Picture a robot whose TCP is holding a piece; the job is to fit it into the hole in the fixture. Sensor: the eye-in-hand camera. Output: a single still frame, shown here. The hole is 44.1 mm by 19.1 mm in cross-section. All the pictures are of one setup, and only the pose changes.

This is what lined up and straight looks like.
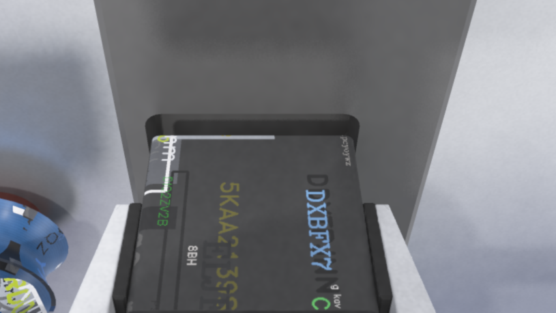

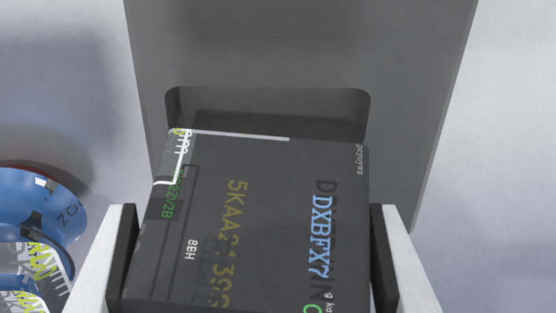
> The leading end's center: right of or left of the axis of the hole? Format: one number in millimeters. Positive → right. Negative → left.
0
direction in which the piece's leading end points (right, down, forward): [0.12, -0.70, 0.70]

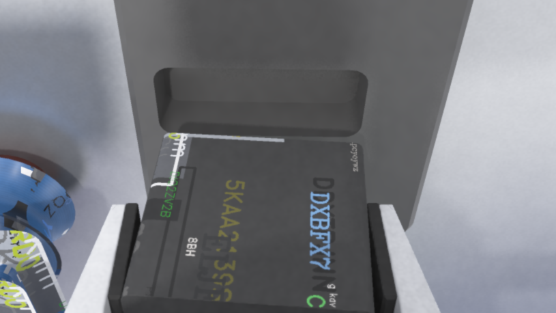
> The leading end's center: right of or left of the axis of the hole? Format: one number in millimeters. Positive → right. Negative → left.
+1
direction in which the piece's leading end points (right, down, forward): [0.08, -0.65, 0.75]

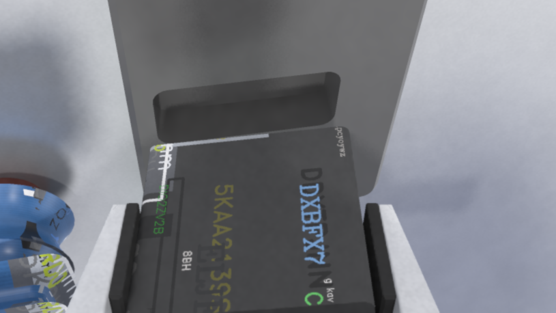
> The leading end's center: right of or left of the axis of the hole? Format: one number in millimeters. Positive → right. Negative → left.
-2
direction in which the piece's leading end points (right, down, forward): [0.00, -0.70, 0.71]

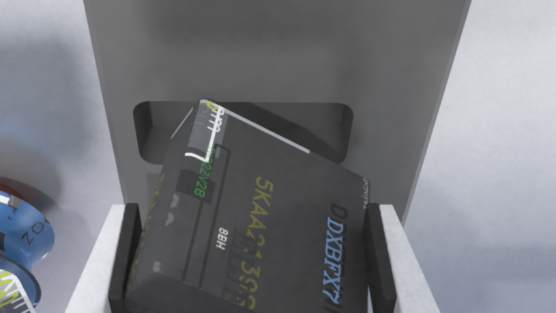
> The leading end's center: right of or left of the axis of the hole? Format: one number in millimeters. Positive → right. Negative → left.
+6
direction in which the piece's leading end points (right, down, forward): [0.14, -0.70, 0.70]

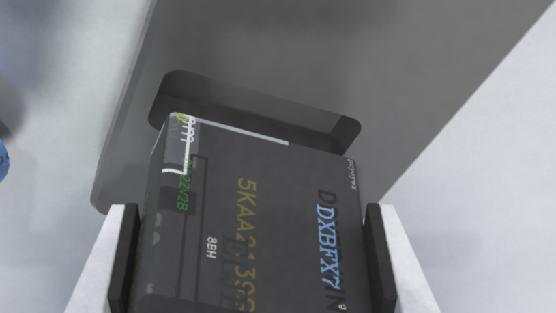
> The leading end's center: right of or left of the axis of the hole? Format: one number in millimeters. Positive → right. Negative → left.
0
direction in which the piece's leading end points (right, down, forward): [0.01, -0.72, 0.69]

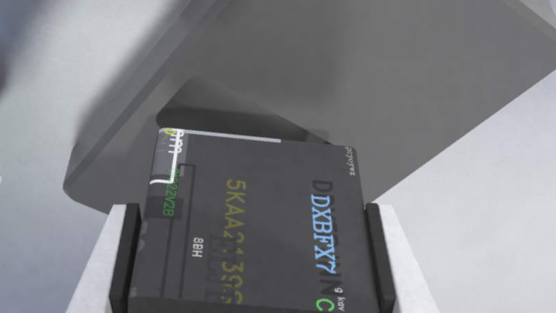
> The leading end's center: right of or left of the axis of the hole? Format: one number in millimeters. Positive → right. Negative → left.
0
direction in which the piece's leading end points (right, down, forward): [0.01, -0.67, 0.74]
